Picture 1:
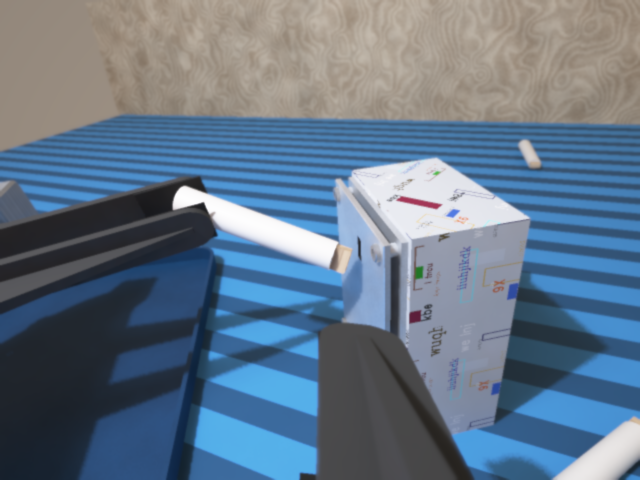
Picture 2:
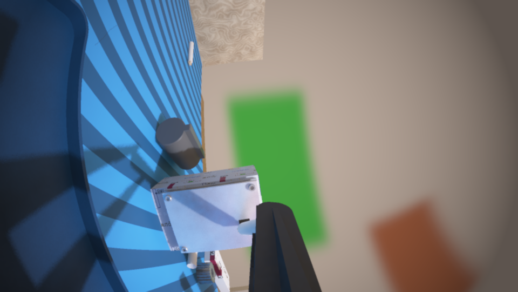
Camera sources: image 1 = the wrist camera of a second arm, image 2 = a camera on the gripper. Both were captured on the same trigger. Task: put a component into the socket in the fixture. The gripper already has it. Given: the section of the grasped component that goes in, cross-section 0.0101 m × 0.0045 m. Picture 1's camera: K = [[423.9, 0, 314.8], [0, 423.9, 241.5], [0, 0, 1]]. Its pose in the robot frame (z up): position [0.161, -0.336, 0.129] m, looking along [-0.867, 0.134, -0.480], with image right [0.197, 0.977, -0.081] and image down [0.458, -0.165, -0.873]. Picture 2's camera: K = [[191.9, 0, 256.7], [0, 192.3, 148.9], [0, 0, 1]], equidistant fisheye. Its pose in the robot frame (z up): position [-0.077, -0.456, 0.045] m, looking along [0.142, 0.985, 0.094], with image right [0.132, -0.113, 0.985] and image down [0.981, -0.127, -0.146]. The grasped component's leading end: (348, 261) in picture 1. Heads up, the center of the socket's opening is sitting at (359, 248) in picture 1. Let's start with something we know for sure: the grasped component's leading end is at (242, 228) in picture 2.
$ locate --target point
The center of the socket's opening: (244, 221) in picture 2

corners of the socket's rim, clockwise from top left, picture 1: (357, 235), (360, 240), (361, 261), (358, 256)
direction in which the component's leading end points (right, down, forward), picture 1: [0.93, 0.34, -0.17]
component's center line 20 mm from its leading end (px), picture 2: (248, 228)
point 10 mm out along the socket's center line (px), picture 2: (245, 226)
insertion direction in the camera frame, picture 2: [-0.11, -0.13, 0.99]
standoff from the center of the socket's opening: 6.1 mm
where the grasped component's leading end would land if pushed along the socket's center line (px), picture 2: (242, 225)
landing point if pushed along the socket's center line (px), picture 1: (362, 259)
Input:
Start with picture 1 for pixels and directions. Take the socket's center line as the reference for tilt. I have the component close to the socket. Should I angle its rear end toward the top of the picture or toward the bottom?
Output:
Bottom
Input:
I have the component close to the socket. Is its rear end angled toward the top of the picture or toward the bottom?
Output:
Top
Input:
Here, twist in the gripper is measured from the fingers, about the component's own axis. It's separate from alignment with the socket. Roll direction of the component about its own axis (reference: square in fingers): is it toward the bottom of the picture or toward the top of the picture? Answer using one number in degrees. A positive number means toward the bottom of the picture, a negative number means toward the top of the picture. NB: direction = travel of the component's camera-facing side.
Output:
-18
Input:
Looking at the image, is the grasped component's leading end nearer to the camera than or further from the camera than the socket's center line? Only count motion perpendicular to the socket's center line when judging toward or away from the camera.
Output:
nearer
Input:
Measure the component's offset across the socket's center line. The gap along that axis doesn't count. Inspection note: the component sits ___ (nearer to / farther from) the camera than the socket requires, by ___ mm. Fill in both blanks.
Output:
Nearer to, 2.2 mm
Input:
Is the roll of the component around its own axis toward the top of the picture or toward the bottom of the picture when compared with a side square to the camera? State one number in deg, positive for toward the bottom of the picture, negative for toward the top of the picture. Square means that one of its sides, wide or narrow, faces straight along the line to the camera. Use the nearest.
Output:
23
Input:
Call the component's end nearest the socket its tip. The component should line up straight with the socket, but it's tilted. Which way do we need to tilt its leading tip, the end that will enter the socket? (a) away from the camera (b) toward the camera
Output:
a
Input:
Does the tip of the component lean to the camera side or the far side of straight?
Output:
It leans to the camera side, by 18°.
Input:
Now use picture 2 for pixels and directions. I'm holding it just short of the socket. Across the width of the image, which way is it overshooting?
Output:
To the left.
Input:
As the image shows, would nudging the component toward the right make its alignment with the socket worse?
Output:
No
